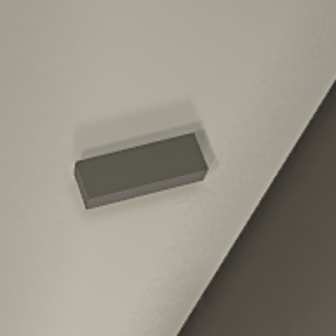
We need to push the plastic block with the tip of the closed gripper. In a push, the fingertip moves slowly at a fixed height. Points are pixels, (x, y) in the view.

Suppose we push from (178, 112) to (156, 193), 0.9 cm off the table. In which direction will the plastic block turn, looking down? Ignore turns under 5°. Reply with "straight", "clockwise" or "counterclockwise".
clockwise
